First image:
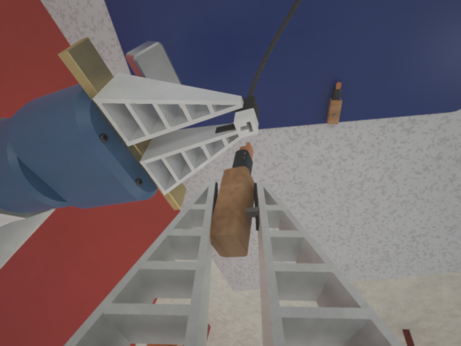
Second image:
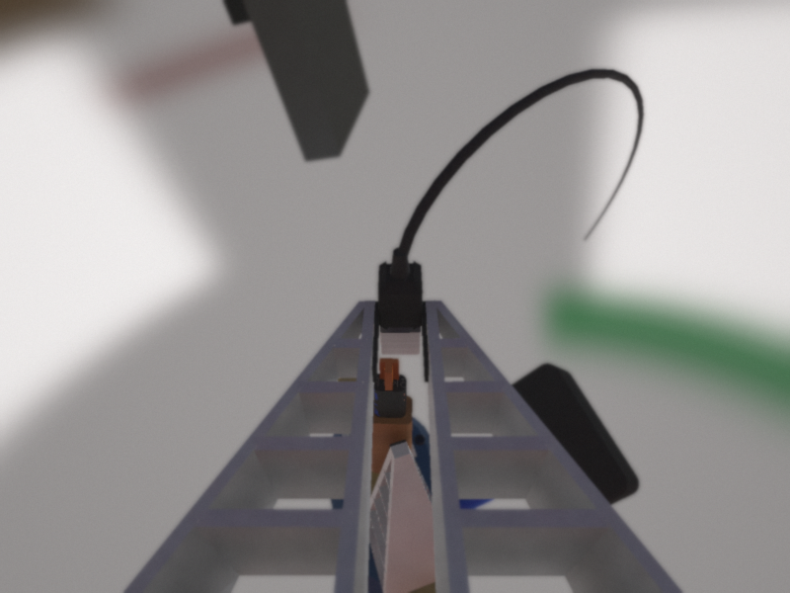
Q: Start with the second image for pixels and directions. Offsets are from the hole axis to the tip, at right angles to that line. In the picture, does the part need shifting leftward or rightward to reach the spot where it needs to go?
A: It needs shifting rightward.
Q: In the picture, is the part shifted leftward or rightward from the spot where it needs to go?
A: It's shifted leftward.
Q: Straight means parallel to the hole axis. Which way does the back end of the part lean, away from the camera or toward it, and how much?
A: Toward the camera, 4 degrees.
